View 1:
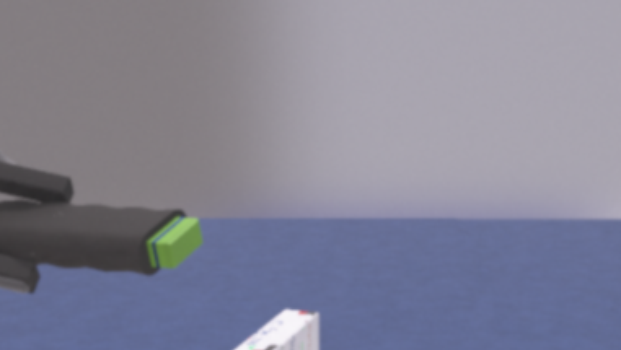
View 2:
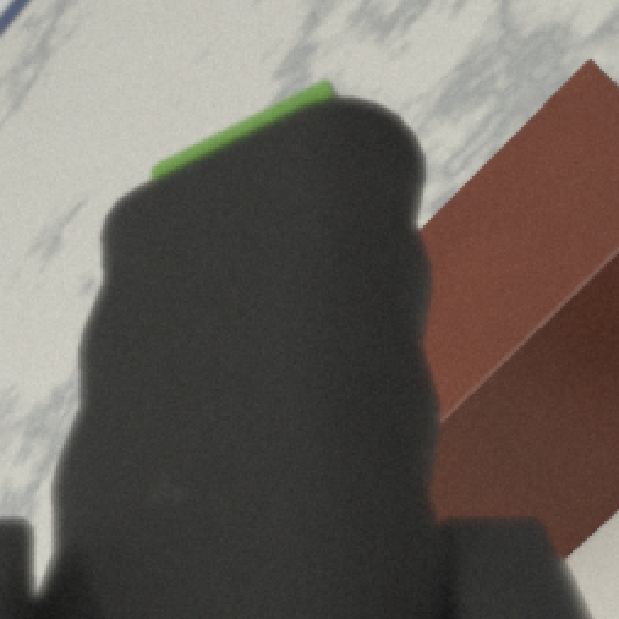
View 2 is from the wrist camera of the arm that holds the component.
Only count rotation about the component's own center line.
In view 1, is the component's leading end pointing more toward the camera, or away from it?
toward

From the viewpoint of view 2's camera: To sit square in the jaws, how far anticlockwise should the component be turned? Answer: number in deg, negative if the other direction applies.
-31.9

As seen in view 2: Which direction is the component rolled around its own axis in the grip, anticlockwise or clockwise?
anticlockwise

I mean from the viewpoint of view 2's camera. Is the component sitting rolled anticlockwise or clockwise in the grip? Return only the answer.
anticlockwise
